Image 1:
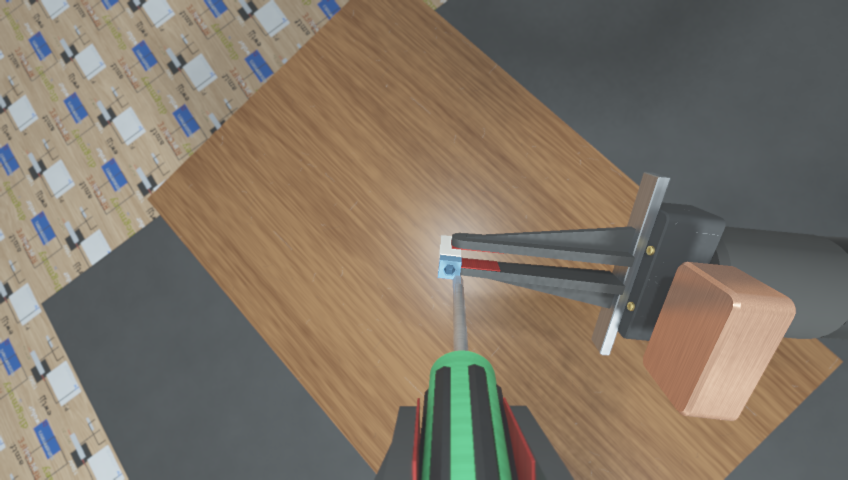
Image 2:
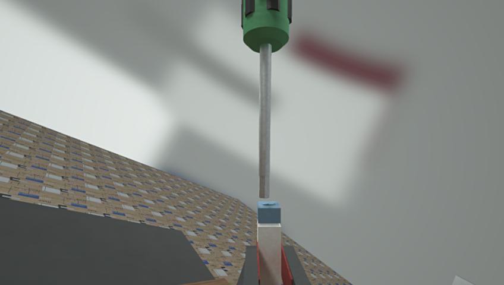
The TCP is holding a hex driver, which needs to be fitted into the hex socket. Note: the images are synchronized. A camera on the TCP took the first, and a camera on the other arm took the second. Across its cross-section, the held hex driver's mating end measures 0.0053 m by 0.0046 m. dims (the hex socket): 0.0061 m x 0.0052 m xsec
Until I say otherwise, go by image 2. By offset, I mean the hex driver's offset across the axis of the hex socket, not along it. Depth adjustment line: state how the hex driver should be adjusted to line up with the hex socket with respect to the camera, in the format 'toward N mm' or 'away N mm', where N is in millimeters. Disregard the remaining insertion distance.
away 4.7 mm
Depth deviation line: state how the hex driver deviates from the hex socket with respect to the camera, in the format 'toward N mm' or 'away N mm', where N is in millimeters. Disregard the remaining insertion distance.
toward 4.7 mm
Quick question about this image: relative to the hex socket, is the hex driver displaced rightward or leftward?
It's displaced leftward.
